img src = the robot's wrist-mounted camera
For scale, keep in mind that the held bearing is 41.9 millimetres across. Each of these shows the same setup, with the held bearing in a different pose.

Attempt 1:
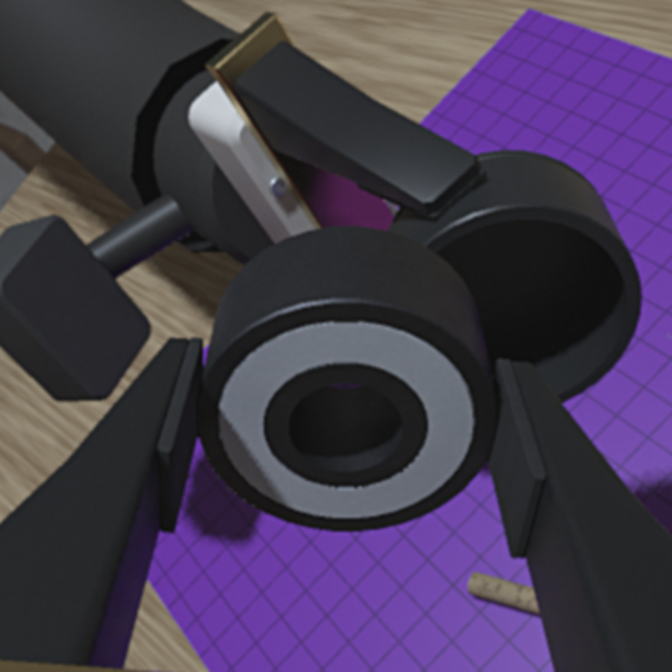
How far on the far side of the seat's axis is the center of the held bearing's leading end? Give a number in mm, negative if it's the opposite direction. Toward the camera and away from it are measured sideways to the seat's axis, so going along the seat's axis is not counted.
-19
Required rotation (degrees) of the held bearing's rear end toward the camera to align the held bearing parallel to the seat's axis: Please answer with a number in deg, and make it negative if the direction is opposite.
0
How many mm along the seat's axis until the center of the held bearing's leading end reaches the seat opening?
29 mm

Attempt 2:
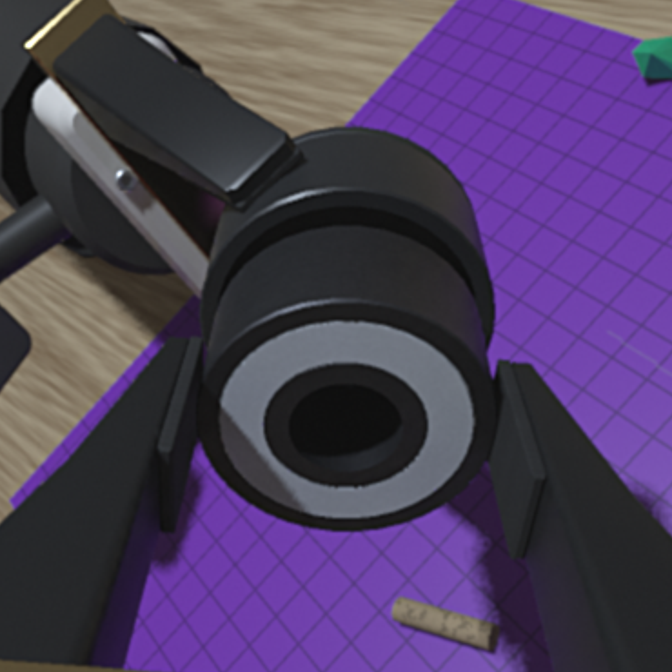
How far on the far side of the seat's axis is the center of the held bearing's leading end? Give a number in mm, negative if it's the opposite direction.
0
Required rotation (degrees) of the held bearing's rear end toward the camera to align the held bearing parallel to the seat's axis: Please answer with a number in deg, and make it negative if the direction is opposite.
0
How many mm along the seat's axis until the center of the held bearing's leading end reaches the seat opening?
6 mm

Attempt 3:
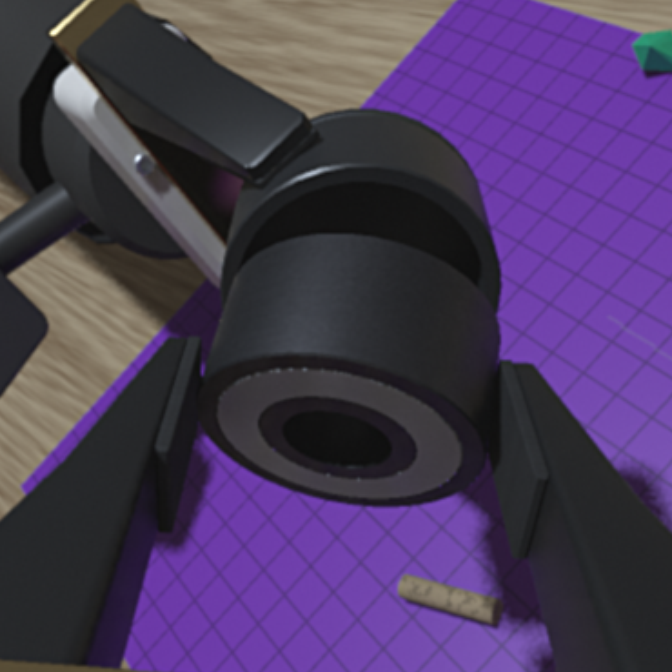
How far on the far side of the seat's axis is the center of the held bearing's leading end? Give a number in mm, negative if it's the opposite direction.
-4
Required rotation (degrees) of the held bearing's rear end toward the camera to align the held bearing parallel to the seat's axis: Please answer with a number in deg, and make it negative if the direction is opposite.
20
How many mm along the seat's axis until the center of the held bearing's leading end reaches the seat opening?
16 mm

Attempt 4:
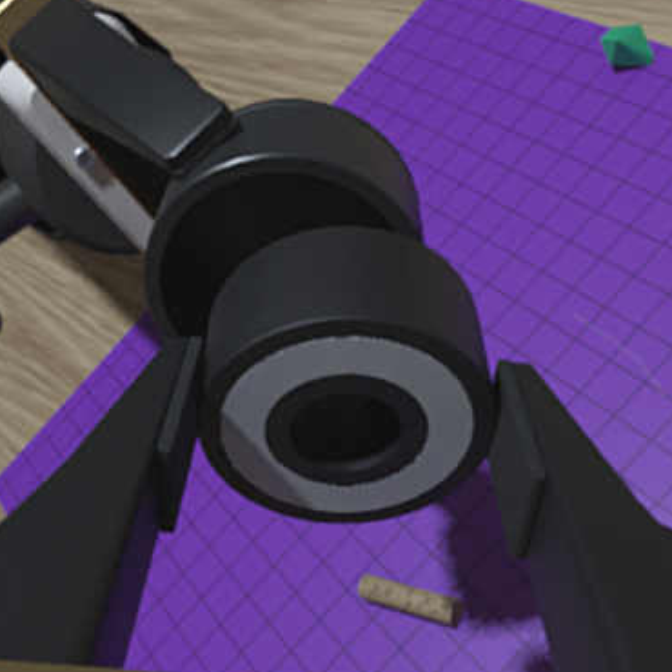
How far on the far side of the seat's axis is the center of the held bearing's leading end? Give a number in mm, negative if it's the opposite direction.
1
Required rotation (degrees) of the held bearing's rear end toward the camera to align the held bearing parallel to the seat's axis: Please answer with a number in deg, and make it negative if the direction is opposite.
6
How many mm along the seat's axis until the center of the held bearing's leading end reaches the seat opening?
13 mm

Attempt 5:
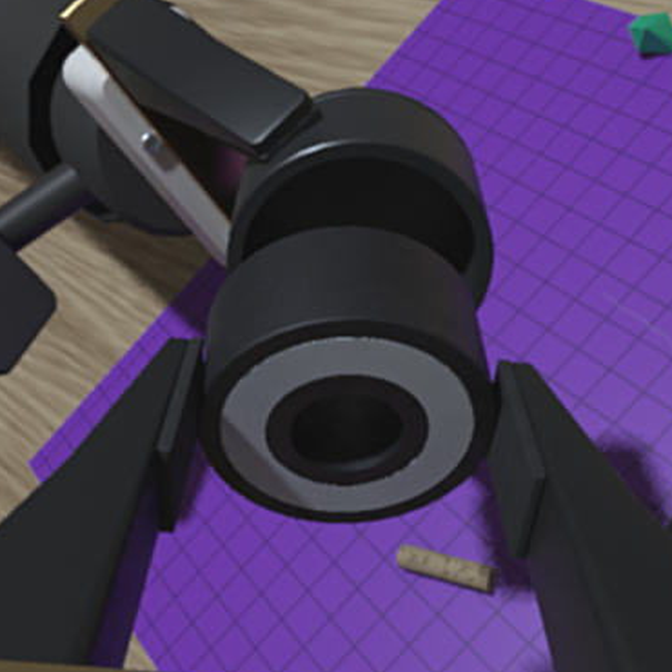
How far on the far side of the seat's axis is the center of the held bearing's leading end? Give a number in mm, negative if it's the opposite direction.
-2
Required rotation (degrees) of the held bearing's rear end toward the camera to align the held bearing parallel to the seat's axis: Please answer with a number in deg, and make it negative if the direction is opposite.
6
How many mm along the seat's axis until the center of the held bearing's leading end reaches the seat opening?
25 mm

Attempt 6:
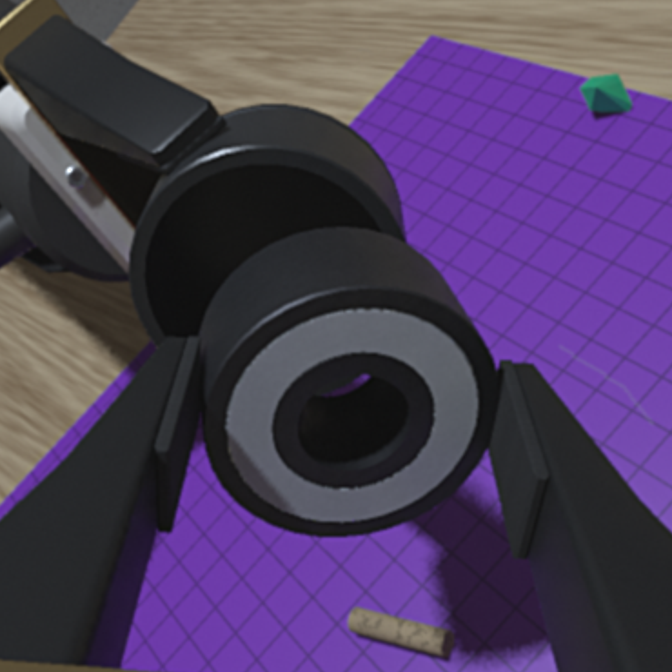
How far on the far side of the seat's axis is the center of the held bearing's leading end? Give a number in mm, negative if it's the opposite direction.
3
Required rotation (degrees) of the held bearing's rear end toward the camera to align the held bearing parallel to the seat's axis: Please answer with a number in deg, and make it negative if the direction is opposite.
-1
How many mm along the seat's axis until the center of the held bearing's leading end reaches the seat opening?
15 mm

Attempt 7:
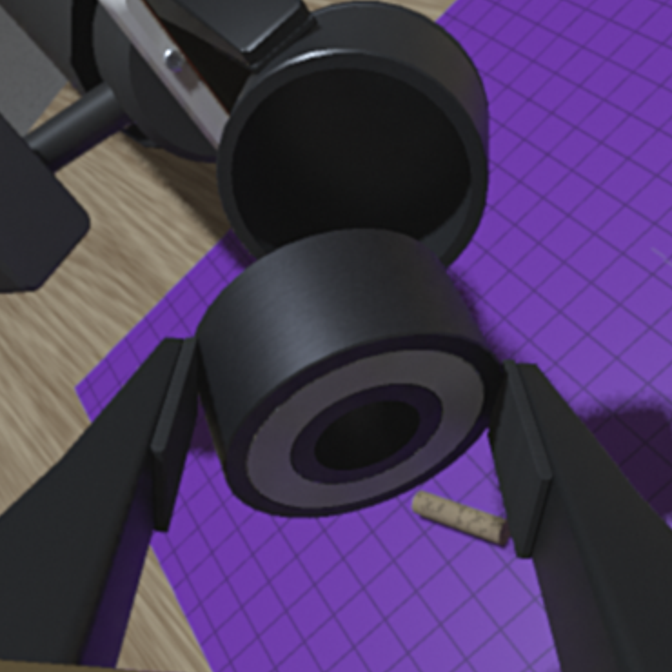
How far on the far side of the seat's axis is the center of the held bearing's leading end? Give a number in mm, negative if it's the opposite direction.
8
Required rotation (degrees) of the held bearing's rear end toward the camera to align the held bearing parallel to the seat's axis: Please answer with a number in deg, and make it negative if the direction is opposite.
6
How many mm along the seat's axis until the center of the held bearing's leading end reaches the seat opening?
32 mm

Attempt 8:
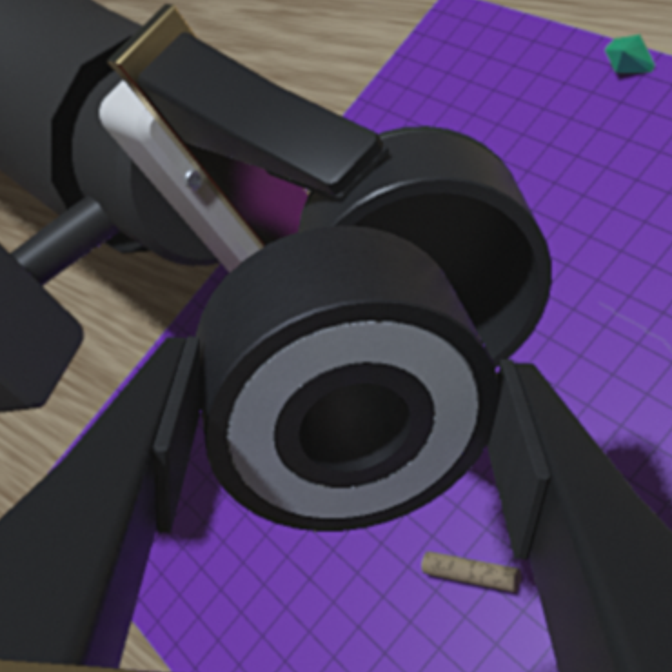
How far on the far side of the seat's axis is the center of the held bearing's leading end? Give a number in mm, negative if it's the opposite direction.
-14
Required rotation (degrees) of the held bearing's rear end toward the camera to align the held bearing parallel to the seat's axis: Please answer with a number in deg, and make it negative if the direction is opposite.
2
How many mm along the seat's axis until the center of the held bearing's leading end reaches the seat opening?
30 mm
